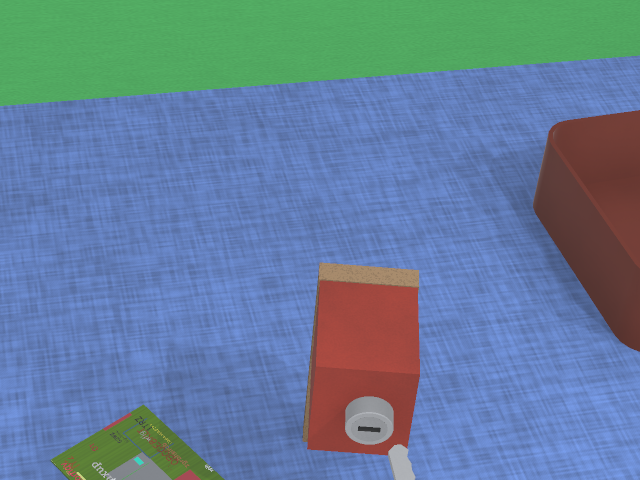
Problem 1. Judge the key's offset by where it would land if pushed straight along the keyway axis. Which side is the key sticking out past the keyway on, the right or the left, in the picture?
right
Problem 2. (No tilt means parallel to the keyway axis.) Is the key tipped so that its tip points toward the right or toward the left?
Its tip points toward the left.
